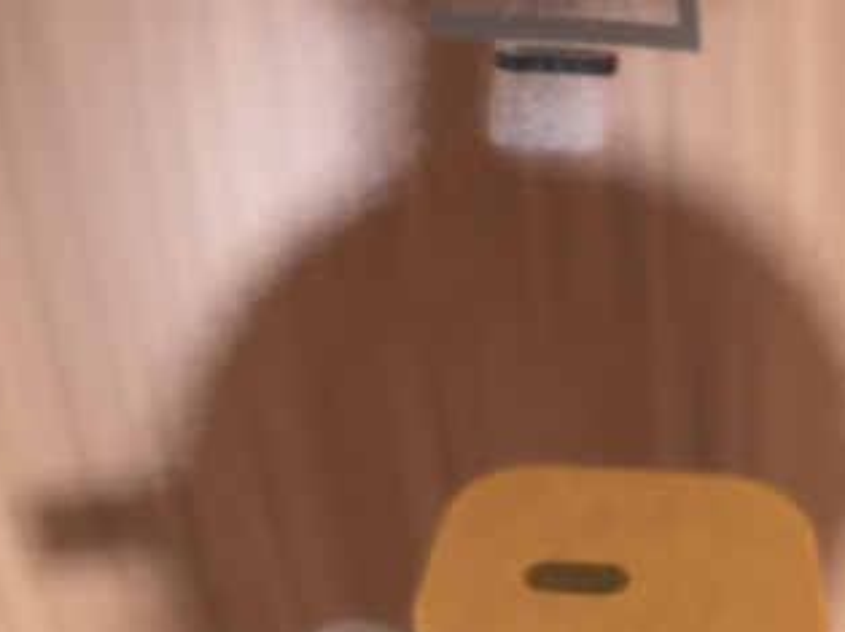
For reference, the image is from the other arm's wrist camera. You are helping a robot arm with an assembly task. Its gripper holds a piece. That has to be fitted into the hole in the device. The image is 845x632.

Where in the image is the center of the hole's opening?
(576, 577)
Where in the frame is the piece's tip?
(548, 141)
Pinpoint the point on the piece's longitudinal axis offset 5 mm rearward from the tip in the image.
(559, 42)
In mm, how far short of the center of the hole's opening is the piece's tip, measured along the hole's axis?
25.6 mm
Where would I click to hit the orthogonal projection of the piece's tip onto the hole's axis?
(592, 142)
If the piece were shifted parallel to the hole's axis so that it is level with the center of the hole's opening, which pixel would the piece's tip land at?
(541, 577)
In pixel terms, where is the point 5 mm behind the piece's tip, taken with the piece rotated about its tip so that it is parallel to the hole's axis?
(552, 41)
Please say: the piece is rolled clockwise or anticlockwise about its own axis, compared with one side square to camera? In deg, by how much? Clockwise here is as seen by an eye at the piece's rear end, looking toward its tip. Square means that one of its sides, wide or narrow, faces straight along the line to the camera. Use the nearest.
anticlockwise, 4°
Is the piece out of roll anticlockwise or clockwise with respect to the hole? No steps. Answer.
anticlockwise
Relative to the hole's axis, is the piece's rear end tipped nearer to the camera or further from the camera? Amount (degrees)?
nearer, 2°
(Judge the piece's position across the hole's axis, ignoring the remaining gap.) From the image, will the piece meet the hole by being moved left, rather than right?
No
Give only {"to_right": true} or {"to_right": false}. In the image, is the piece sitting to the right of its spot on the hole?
{"to_right": false}
